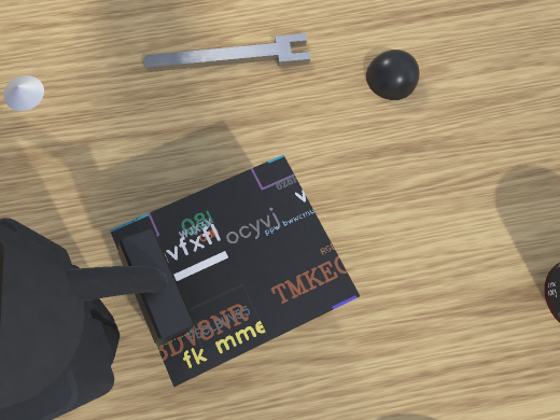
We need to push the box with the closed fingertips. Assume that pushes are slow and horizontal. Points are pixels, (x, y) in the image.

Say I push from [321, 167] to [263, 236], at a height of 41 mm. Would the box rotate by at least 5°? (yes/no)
no
